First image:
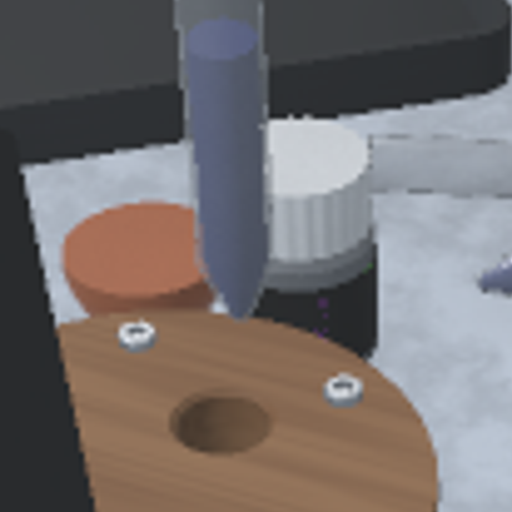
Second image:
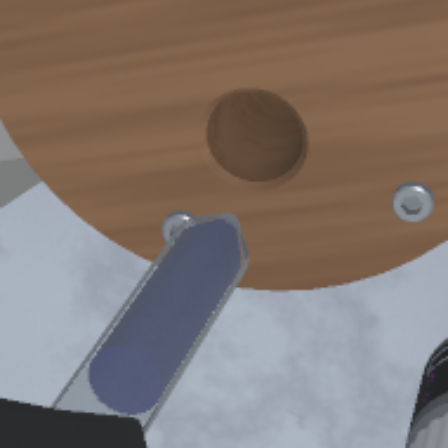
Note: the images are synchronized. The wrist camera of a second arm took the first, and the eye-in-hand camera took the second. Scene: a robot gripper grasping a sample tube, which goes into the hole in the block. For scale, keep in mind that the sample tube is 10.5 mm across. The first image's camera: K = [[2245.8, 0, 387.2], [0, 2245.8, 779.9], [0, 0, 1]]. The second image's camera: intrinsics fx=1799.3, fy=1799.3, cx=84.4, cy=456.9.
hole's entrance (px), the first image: [223, 420]
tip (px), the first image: [239, 317]
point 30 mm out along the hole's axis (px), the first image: [208, 238]
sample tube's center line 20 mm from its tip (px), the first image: [231, 198]
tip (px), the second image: [229, 222]
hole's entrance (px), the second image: [252, 140]
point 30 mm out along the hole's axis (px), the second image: [203, 244]
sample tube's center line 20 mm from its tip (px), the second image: [185, 288]
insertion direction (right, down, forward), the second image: [0.28, -0.57, 0.77]
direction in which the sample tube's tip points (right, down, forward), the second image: [0.34, -0.52, 0.79]
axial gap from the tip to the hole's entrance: 15 mm
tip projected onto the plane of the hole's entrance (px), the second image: [252, 172]
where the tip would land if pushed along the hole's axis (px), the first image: [245, 403]
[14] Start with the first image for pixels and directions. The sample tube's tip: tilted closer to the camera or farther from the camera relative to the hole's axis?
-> farther
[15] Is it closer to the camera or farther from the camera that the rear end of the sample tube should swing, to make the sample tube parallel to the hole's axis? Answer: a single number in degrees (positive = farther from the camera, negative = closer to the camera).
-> +5
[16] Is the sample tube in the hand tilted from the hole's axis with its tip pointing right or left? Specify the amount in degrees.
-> 0 degrees
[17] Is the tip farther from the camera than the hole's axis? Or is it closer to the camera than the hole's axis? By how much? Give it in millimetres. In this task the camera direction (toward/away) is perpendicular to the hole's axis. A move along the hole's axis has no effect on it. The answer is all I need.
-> 4 mm farther
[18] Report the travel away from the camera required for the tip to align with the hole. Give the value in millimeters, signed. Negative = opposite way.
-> -4
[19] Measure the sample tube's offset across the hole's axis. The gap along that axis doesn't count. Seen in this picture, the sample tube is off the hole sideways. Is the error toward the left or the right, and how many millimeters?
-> Toward the right, 3 mm
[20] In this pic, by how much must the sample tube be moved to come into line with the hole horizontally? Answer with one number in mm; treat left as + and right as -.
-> +3 mm
